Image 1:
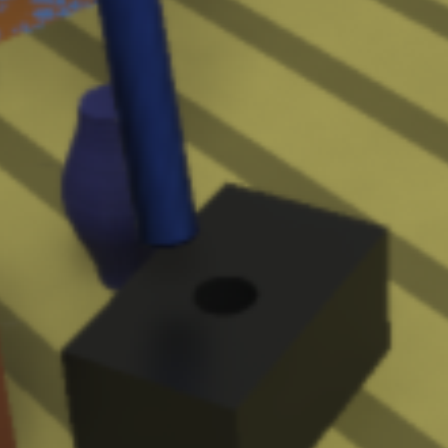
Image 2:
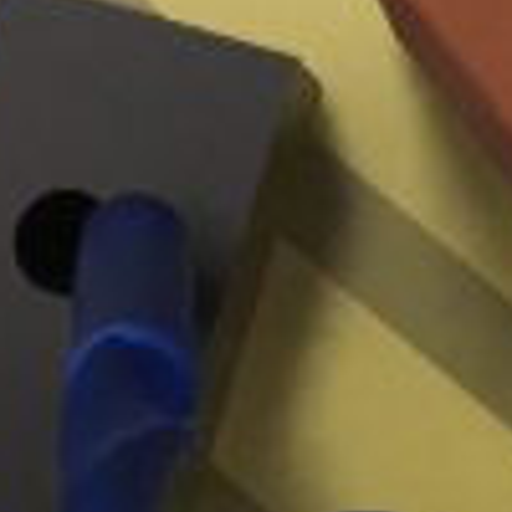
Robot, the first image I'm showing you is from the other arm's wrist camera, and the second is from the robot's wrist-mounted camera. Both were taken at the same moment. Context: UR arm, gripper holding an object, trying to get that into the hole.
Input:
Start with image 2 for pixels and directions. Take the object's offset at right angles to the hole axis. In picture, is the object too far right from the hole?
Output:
Yes
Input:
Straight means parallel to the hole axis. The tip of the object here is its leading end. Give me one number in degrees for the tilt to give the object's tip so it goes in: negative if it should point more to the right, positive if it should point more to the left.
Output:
-10°
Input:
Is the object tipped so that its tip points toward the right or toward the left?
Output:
Its tip points toward the left.
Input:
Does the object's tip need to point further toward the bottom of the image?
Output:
Yes
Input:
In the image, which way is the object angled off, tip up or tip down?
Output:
Tip up
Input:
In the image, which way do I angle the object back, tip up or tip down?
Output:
Tip down
